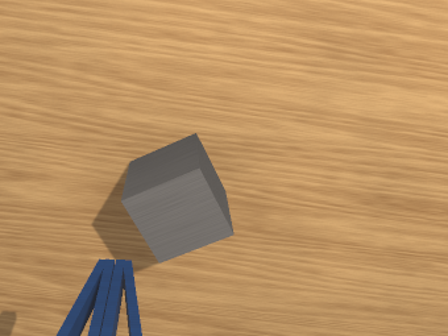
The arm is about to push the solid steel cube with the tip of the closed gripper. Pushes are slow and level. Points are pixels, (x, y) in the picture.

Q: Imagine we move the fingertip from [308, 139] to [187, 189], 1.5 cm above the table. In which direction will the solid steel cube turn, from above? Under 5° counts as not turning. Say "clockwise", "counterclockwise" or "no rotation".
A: no rotation
